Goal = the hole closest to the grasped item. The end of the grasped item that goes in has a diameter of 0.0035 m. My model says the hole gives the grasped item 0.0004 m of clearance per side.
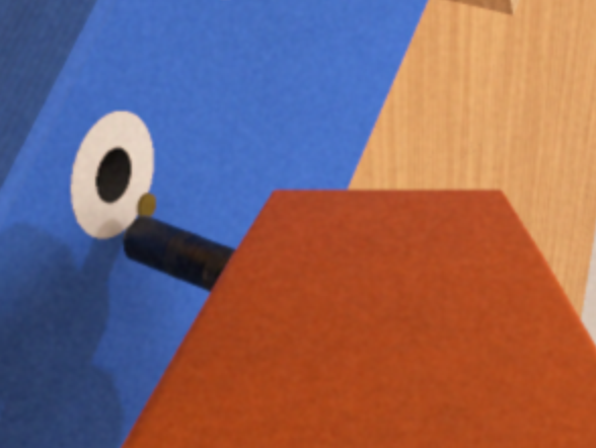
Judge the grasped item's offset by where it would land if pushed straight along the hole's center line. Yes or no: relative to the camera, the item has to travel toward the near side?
Yes

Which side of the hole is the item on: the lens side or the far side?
the far side

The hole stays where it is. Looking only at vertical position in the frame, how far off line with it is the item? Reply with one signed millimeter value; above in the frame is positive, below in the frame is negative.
-3.8 mm

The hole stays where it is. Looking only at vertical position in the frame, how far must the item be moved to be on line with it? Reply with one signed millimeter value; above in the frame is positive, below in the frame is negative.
+3.8 mm

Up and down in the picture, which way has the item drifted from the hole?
Down

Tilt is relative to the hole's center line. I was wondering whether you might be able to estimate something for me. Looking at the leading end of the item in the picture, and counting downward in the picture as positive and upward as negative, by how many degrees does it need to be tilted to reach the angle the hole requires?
+4.6°

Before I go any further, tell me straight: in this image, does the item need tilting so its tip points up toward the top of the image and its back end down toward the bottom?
No

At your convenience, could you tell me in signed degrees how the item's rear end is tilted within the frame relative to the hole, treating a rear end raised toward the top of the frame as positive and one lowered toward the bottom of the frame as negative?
-4.6°
